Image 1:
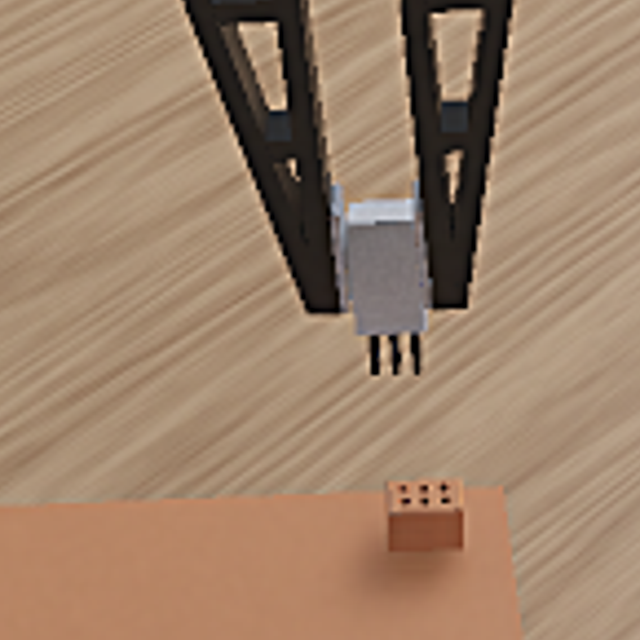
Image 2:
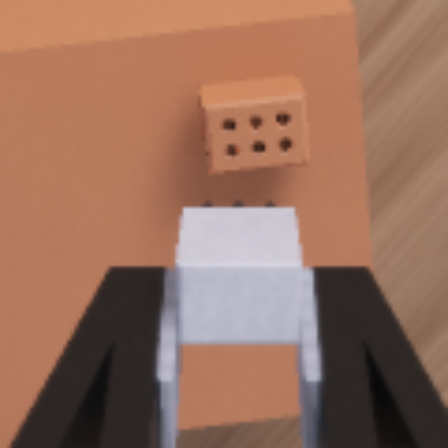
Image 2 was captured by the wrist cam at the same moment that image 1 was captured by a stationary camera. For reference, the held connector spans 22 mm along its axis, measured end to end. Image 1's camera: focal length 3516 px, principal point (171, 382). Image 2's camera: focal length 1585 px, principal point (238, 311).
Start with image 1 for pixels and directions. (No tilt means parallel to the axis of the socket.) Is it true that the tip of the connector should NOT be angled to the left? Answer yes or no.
no
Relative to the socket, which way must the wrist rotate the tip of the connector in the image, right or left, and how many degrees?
Left, 4 degrees
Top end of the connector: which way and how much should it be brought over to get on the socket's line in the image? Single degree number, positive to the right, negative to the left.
4°
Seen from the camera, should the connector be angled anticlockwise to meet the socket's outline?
Yes
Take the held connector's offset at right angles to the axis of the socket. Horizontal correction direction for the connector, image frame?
right
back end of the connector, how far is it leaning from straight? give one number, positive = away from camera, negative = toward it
+7°
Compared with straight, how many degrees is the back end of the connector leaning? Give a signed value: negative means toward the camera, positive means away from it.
+7°
